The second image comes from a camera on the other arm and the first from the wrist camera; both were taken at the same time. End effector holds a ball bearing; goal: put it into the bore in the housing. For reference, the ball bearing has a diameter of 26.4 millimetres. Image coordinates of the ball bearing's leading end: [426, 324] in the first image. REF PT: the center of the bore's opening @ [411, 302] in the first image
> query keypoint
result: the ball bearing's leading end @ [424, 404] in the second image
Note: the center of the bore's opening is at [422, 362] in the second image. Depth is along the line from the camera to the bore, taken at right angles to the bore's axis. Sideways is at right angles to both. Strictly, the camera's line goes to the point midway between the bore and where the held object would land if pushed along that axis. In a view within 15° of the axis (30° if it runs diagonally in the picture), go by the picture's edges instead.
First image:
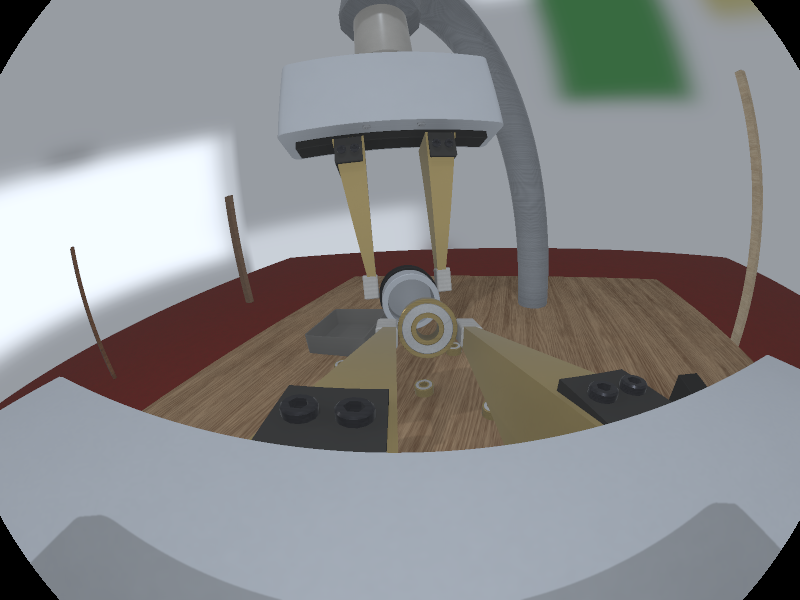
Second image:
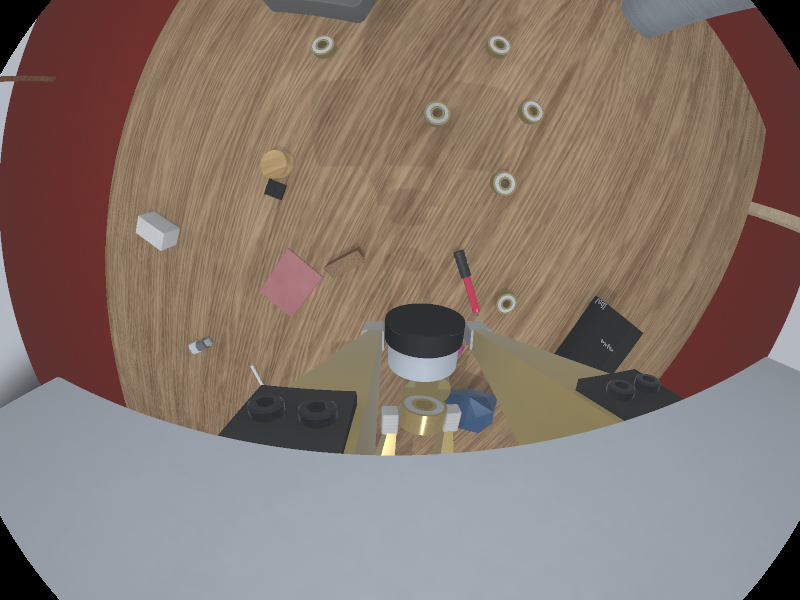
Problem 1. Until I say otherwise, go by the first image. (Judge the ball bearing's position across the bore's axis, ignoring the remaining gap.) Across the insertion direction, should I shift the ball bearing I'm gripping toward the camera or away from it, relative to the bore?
I should shift it toward the camera.

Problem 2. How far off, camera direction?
3.7 mm too far from the camera.

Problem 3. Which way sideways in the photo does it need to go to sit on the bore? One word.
left

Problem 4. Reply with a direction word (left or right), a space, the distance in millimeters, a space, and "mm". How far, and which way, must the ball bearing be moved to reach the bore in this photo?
left 2.4 mm

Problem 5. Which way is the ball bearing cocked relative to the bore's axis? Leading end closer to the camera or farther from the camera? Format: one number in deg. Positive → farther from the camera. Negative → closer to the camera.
14

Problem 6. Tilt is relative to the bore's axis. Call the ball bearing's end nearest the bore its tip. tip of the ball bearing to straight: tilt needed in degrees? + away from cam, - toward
-14°
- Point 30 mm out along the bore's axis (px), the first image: [418, 319]
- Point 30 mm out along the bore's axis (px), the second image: [418, 407]
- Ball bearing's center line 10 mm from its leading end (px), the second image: [421, 419]
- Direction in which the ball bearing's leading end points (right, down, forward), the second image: [0.13, -0.98, -0.12]
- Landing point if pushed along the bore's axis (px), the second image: [428, 359]
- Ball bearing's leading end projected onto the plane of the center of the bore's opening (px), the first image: [417, 306]

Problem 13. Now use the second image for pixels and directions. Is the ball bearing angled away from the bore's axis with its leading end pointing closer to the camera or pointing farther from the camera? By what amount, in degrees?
Farther, 13°
